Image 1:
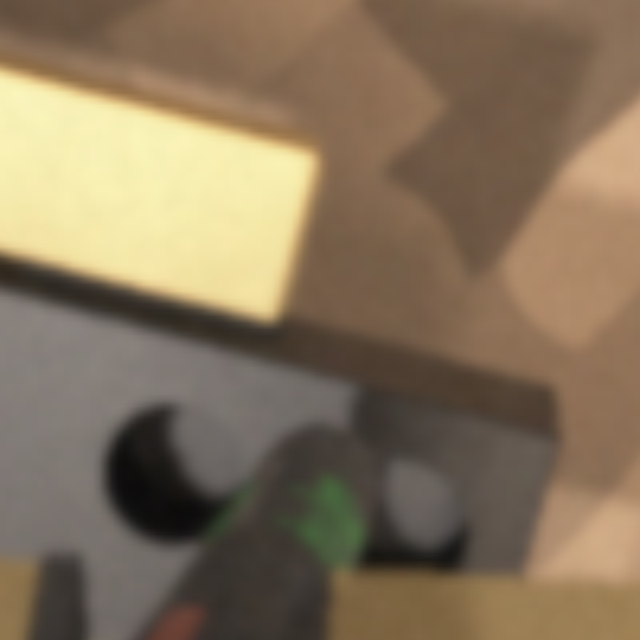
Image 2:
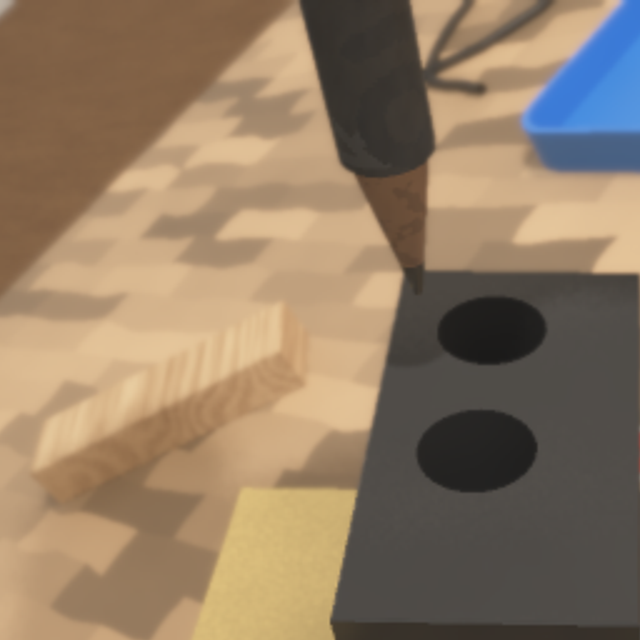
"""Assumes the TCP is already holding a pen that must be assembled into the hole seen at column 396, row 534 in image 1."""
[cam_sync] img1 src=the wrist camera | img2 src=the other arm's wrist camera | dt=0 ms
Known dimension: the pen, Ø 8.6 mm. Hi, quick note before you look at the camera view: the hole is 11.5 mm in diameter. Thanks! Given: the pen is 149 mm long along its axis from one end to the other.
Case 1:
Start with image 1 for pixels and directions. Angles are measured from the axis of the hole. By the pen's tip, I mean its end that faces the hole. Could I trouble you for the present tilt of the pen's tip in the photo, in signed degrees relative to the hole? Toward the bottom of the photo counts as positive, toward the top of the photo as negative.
+4°

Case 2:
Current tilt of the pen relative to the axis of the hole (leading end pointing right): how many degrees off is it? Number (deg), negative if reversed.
0

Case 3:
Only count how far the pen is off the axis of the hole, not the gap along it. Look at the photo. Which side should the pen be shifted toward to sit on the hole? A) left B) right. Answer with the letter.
B

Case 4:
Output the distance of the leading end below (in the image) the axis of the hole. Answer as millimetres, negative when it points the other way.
-7.3

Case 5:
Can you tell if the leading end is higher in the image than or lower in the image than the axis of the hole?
higher

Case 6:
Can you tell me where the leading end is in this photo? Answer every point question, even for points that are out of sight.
(330, 462)

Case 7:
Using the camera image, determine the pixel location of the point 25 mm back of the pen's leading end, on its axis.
(310, 500)

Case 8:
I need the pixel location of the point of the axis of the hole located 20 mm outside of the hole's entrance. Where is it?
(388, 587)

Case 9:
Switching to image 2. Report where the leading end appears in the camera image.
(418, 292)

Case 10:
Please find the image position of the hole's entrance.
(492, 329)

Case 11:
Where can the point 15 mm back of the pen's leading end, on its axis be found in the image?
(387, 149)

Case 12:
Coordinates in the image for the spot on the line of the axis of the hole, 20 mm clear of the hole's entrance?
(477, 154)

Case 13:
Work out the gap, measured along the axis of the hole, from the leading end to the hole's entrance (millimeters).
9.4 mm

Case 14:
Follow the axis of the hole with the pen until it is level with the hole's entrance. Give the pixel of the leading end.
(429, 369)

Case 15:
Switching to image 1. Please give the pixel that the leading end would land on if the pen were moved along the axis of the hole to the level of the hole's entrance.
(336, 441)

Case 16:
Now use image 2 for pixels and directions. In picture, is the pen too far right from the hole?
No
